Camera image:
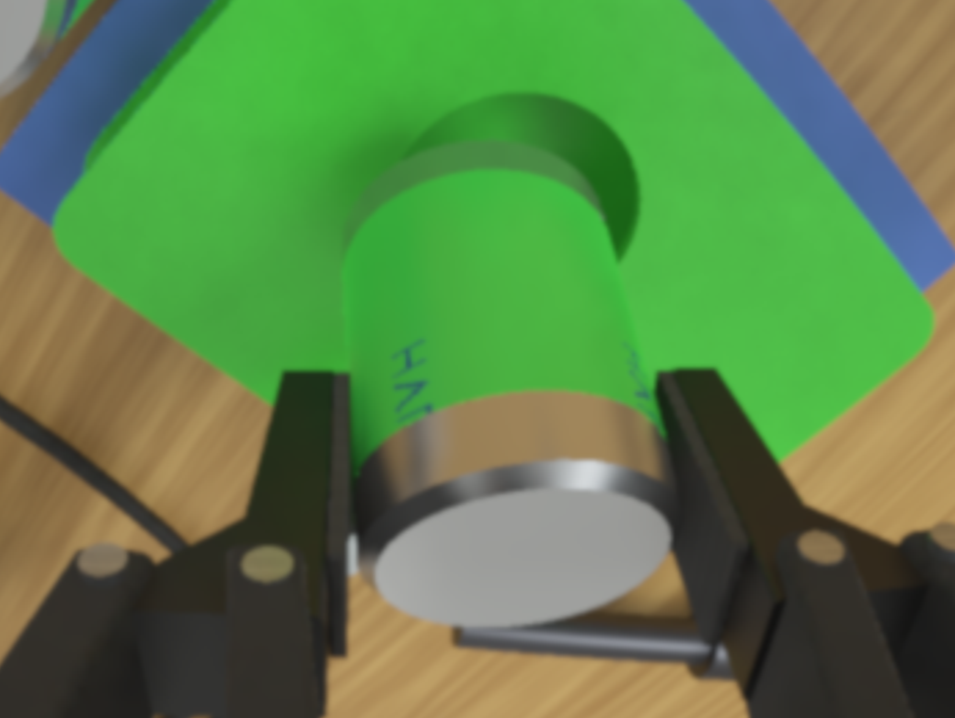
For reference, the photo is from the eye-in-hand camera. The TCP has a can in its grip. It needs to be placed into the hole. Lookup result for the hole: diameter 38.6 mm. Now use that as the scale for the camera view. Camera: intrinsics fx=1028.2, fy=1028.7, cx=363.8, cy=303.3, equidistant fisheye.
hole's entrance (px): [515, 212]
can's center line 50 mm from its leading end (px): [520, 540]
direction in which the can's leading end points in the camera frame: [-0.05, -0.74, 0.67]
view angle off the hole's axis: 28.9 degrees
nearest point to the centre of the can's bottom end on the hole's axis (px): [521, 230]
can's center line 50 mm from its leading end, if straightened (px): [517, 464]
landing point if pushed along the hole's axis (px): [467, 214]
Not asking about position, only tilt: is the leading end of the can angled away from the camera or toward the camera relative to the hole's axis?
toward
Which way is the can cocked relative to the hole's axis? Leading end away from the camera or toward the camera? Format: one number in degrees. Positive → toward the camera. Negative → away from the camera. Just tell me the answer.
15.5
